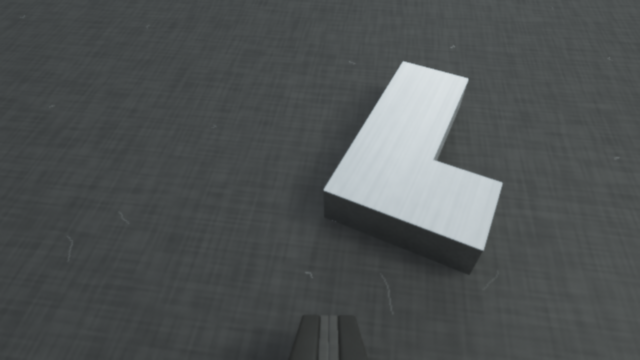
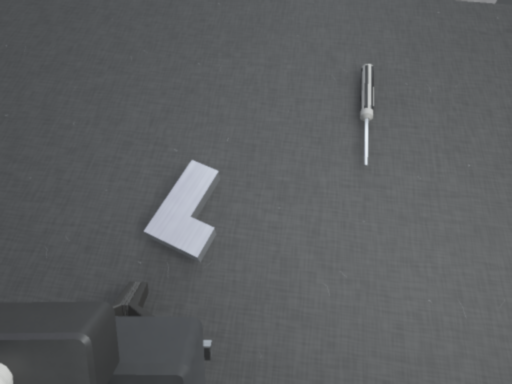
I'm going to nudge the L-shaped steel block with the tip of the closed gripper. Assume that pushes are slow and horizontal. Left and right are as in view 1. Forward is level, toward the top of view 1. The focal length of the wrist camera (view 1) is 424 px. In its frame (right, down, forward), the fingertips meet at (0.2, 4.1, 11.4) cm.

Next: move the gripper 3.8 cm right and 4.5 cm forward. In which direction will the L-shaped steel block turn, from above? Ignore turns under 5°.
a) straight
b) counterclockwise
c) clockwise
b

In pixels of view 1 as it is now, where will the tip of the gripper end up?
(440, 199)

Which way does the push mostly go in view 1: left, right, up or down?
up

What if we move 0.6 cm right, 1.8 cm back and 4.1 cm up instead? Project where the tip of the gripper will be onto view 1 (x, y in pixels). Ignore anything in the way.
(368, 351)
